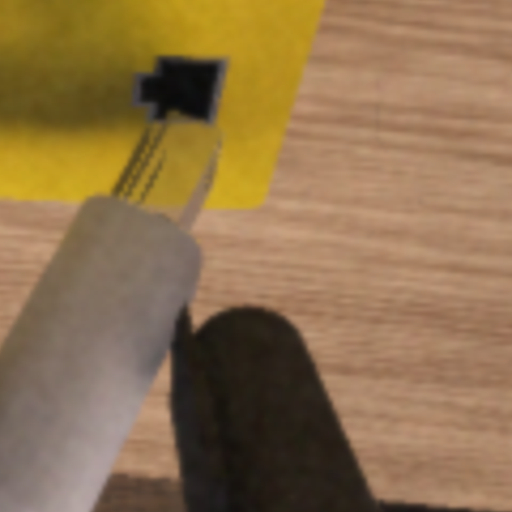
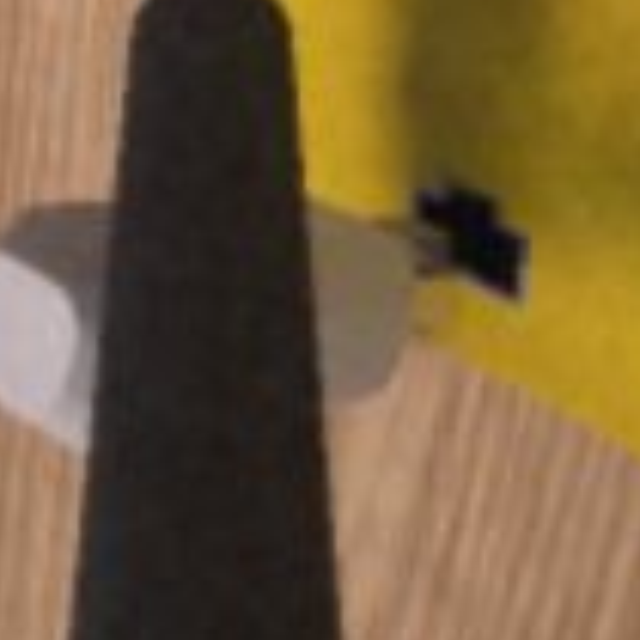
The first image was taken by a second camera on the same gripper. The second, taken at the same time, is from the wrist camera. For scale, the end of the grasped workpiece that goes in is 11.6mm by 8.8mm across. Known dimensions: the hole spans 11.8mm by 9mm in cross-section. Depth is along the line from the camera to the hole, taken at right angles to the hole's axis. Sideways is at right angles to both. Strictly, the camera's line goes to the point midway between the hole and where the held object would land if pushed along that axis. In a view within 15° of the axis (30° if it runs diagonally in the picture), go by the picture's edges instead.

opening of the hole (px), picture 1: (186, 91)
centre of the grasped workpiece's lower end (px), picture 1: (193, 146)
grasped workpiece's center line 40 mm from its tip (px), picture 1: (41, 436)
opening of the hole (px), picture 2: (466, 244)
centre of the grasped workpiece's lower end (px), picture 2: (414, 281)
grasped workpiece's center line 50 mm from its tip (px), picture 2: (63, 327)
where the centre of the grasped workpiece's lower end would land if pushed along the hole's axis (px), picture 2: (456, 245)
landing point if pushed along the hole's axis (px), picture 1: (190, 97)

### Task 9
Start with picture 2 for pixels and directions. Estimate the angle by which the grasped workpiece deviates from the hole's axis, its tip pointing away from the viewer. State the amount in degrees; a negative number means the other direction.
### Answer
20

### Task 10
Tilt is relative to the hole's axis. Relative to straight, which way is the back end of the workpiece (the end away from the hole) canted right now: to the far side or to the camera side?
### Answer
Camera side

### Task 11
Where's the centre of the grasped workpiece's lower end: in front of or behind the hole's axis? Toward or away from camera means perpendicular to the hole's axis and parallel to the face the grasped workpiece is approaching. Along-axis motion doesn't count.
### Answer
behind

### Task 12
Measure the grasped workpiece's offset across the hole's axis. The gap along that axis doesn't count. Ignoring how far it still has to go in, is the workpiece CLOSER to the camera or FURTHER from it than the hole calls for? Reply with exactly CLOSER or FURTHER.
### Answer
FURTHER

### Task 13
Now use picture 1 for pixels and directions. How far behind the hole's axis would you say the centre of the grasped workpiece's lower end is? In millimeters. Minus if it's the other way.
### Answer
1.2

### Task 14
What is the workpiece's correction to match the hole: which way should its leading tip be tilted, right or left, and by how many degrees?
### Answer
Left, 25 degrees

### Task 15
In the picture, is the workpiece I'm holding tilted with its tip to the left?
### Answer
No

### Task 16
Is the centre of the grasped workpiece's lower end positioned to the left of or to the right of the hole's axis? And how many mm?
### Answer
right, 0.5 mm
